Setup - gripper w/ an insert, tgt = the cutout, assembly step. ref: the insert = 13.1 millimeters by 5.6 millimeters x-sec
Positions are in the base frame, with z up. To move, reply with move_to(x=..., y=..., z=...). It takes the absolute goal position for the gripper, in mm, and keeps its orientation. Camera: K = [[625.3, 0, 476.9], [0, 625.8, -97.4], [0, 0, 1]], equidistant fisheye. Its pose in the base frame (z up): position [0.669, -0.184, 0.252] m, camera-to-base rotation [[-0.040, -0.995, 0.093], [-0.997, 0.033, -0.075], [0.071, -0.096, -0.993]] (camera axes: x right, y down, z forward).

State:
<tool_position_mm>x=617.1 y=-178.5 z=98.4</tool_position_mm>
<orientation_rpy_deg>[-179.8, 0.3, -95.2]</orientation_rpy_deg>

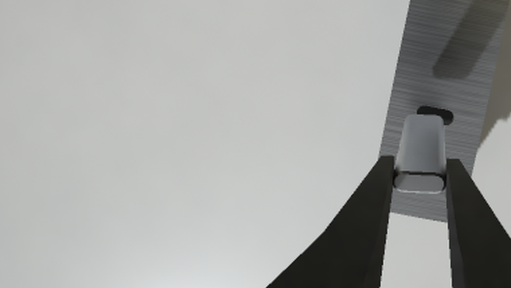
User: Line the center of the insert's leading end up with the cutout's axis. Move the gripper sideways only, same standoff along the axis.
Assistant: move_to(x=616.1, y=-182.2, z=98.4)

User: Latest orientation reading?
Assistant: [-179.8, 0.3, -95.2]
